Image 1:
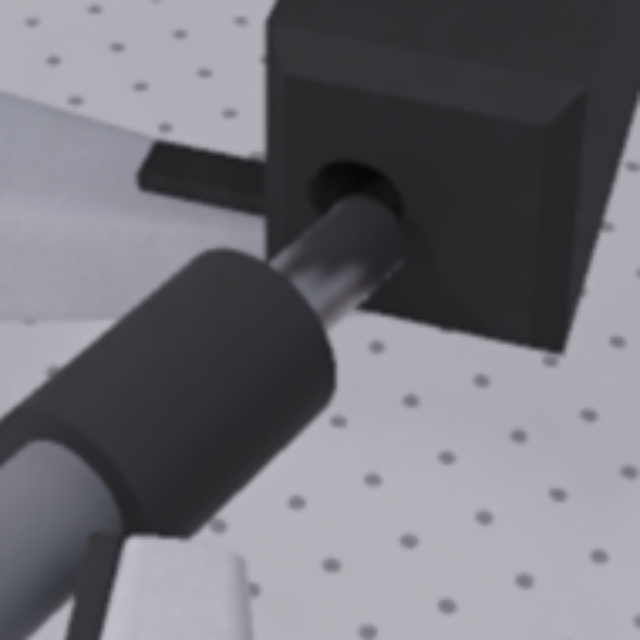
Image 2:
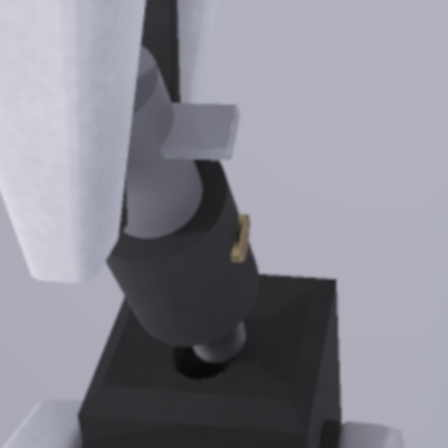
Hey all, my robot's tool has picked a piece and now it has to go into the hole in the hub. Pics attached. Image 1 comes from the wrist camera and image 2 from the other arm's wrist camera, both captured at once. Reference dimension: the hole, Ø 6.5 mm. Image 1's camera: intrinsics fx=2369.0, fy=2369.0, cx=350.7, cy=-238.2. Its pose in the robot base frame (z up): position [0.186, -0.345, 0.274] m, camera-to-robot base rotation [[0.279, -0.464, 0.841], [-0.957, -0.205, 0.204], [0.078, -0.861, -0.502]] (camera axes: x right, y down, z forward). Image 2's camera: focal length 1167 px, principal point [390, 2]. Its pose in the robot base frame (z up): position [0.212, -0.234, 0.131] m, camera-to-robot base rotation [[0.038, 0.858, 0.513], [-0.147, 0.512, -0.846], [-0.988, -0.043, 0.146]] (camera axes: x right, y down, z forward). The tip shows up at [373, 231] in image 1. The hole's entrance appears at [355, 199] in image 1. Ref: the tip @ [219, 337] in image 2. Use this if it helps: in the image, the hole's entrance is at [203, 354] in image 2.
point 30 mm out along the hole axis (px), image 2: [176, 132]
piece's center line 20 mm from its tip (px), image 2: [180, 251]
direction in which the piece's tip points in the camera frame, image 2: [0.07, 0.63, 0.77]
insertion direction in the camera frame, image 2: [0.00, 0.86, 0.52]
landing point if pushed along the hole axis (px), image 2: [220, 344]
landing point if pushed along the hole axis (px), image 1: [377, 220]
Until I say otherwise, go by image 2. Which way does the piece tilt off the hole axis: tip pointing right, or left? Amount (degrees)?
8° right
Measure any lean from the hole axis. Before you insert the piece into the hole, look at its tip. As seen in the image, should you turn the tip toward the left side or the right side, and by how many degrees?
The left side, 8 degrees
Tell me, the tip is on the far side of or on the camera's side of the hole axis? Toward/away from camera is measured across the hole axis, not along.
far side
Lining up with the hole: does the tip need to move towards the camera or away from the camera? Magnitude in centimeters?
0.10 cm towards
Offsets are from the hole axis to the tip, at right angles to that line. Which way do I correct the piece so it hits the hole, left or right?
left
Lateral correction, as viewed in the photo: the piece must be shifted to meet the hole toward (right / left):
Left
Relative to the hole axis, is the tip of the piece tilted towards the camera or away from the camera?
away
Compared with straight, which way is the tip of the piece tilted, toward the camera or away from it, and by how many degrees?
Away from the camera, 18°
